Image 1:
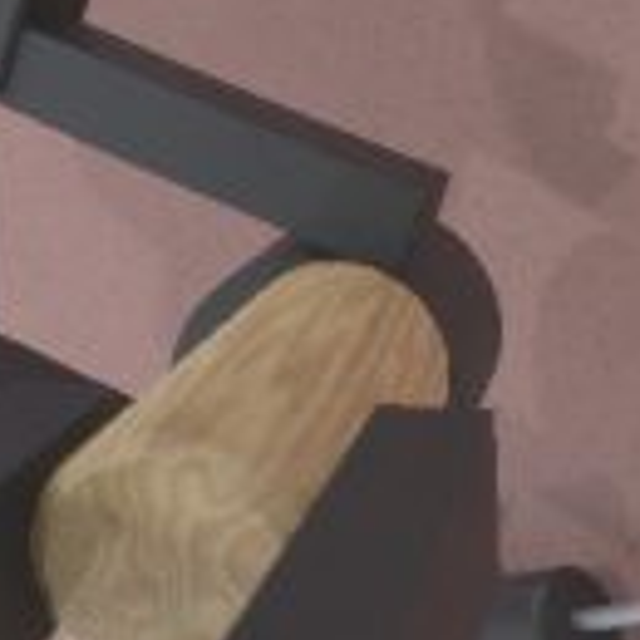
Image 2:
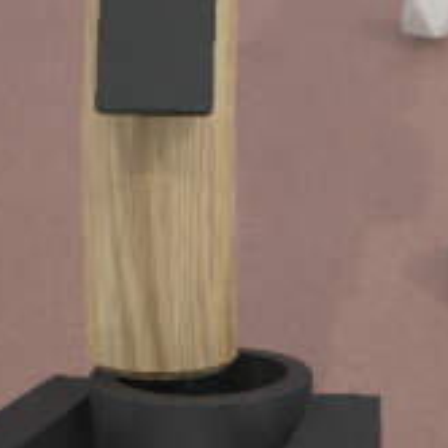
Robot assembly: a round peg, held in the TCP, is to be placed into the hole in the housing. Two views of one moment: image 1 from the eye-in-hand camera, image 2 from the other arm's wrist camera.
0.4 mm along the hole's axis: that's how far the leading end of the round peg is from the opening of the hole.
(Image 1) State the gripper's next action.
Shift the round peg 5.1 mm to the left and 6.8 mm toward the bottom of the picture. Then push it straight in.
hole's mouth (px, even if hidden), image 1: [312, 407]
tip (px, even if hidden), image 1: [345, 362]
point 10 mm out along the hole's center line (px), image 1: [293, 431]
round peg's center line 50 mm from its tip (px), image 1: [237, 499]
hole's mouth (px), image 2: [200, 371]
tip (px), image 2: [163, 363]
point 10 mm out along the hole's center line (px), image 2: [198, 317]
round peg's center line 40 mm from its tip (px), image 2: [158, 147]
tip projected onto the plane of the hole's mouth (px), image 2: [163, 365]
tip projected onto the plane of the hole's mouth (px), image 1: [346, 361]
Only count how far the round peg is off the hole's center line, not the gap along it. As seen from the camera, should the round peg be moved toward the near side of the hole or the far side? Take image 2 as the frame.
near
